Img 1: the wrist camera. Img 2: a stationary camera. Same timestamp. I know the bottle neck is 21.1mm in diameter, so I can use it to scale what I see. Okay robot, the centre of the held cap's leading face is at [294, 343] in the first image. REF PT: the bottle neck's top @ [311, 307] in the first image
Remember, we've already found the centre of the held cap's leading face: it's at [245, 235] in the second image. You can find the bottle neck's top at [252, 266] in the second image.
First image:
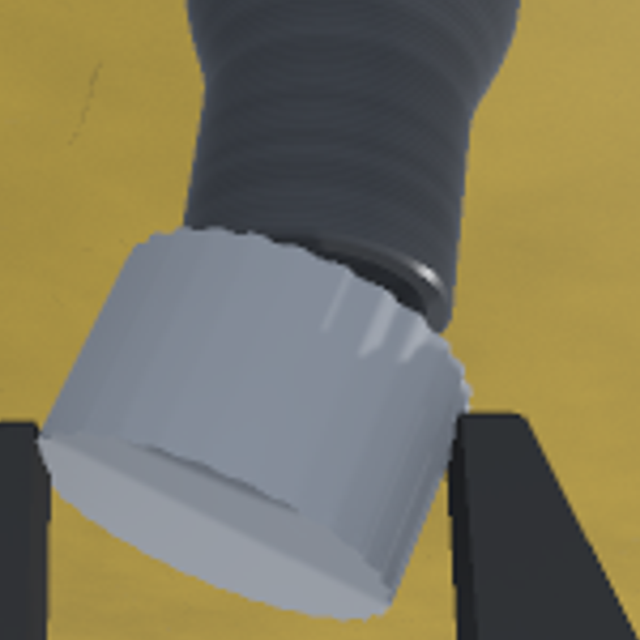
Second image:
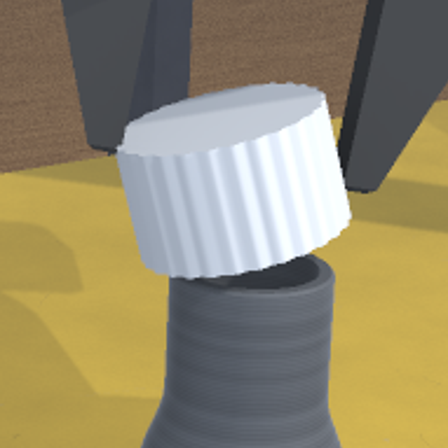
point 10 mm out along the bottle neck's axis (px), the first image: [295, 429]
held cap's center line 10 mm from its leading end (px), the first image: [242, 460]
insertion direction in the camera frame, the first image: [0.13, -0.95, 0.29]
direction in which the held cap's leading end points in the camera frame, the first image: [0.39, -0.88, 0.27]
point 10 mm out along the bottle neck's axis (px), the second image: [256, 191]
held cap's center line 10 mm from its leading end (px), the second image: [228, 162]
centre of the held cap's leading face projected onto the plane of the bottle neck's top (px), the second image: [244, 263]
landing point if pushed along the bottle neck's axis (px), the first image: [300, 297]
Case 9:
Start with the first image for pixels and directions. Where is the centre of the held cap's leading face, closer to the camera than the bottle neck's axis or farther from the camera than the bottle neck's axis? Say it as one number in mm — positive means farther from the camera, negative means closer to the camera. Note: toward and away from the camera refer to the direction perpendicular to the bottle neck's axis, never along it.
-1.3
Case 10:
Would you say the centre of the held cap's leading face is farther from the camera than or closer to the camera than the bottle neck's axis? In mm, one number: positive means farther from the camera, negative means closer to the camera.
-1.3
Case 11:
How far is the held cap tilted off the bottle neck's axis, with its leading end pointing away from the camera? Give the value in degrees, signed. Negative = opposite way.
0
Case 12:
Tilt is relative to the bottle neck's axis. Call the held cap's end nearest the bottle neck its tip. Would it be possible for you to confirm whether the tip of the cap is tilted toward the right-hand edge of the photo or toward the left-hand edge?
It is tilted toward the right-hand edge.
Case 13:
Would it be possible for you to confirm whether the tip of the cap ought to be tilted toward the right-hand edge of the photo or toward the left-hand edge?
It ought to be tilted toward the left-hand edge.
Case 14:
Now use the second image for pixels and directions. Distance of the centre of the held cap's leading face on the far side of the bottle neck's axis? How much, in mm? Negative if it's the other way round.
1.2
